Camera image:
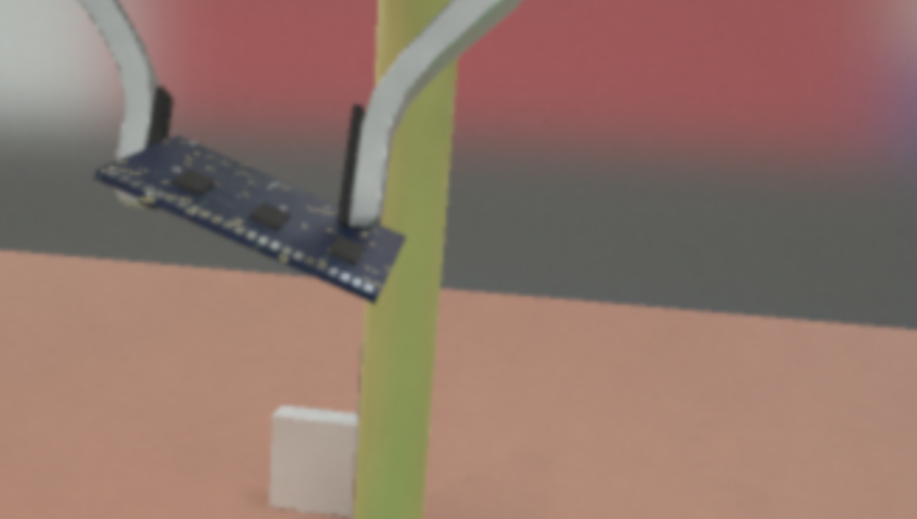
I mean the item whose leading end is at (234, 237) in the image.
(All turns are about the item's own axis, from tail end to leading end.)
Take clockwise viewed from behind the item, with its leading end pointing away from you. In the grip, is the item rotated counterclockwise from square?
Yes
